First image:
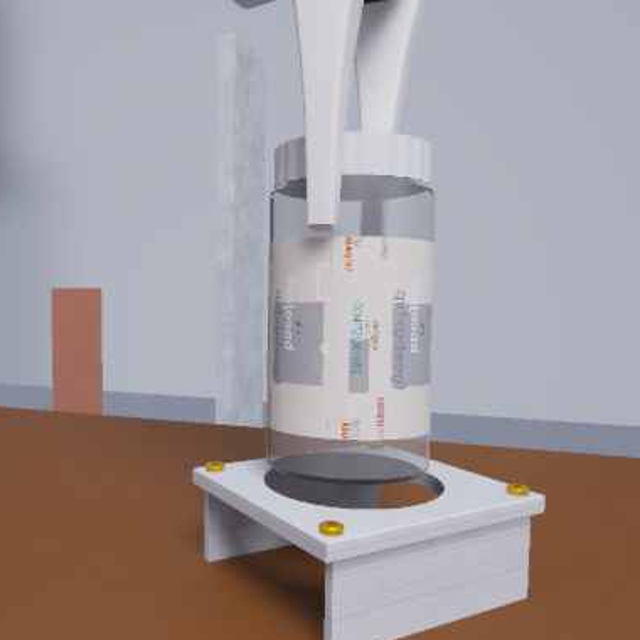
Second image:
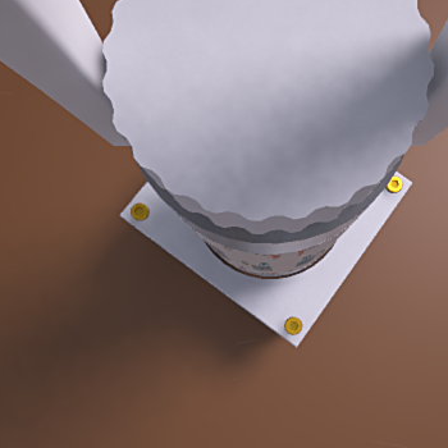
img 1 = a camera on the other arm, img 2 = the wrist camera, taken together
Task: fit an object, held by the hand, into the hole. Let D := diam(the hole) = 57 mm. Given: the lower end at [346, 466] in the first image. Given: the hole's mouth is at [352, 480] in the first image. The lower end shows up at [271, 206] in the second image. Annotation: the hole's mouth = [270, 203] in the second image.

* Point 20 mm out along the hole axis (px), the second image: [273, 189]
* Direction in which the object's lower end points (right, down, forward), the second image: [0.00, 0.14, 0.99]
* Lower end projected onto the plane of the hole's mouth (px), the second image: [270, 208]
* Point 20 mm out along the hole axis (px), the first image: [353, 419]
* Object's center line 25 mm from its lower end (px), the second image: [270, 188]
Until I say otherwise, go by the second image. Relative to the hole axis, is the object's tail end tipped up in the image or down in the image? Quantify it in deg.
1 deg down
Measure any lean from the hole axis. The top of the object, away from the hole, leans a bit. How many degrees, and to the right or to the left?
3° to the left
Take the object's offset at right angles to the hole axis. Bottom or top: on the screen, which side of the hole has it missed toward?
bottom
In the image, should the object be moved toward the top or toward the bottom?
Top
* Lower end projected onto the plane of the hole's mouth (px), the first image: [345, 479]
